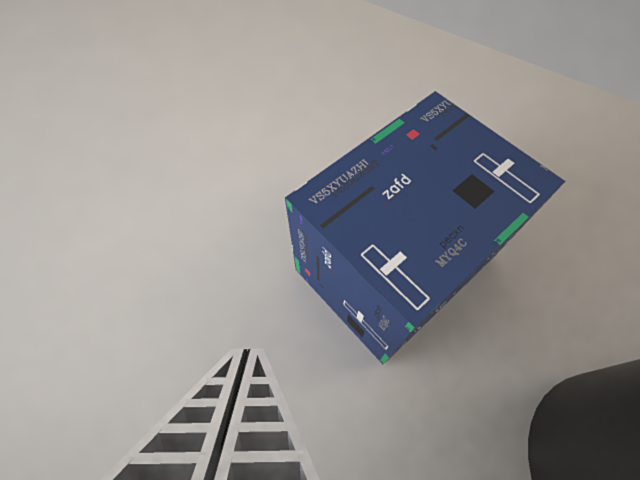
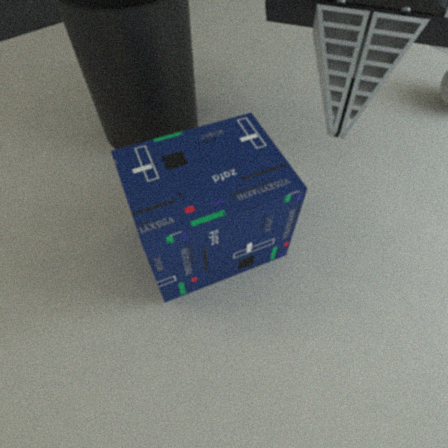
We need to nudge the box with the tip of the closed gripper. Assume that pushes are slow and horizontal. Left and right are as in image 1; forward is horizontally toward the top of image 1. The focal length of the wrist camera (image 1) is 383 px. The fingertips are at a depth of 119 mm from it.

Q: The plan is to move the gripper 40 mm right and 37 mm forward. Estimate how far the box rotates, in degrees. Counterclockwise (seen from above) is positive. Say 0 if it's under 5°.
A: 0

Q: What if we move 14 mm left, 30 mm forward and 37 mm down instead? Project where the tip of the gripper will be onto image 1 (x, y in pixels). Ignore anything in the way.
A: [236, 306]

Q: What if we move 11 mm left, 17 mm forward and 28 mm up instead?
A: [195, 277]

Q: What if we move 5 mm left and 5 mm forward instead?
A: [234, 346]
